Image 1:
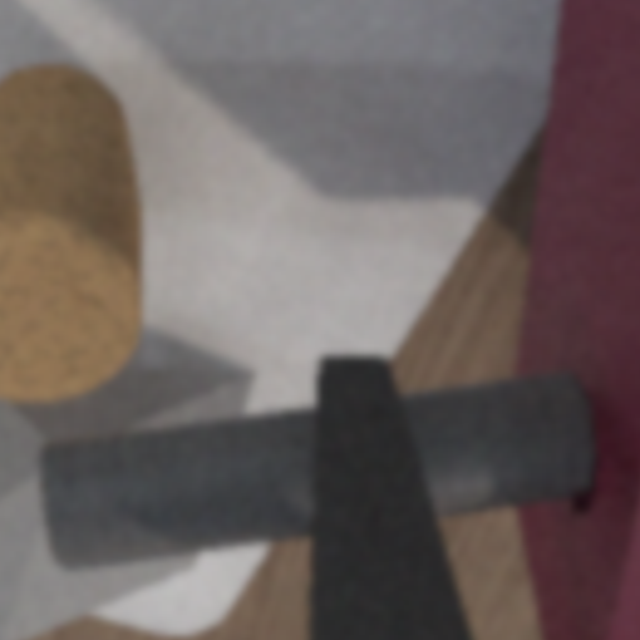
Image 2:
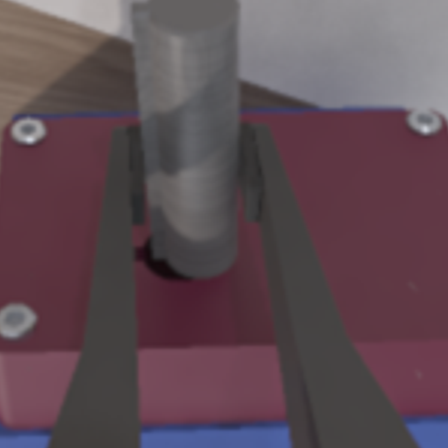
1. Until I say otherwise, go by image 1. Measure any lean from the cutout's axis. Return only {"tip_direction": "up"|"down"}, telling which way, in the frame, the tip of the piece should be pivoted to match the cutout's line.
{"tip_direction": "down"}
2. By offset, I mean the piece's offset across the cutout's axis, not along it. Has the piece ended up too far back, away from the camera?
No
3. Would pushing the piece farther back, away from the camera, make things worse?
No
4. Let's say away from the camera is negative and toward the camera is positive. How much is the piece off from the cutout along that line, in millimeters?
+3 mm
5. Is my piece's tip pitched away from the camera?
Yes.
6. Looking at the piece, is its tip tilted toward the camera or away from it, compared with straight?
away
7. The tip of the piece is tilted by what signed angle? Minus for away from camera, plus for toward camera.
-2°
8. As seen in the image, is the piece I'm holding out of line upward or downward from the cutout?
upward
